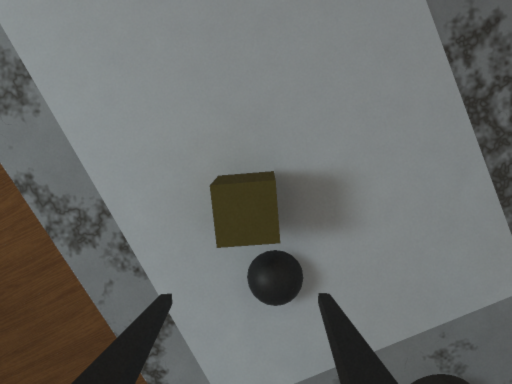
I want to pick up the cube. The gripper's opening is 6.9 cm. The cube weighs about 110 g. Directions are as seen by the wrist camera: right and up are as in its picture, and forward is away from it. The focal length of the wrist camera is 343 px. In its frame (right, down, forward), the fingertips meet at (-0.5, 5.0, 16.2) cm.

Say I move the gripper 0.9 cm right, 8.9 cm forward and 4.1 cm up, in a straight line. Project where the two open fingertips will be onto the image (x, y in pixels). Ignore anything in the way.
(213, 204) and (308, 204)

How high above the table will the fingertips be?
6.1 cm

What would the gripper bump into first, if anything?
Nothing

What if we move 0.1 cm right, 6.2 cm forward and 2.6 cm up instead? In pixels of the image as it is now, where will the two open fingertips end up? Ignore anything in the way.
(196, 228) and (302, 227)

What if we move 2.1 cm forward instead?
(181, 286) and (311, 285)
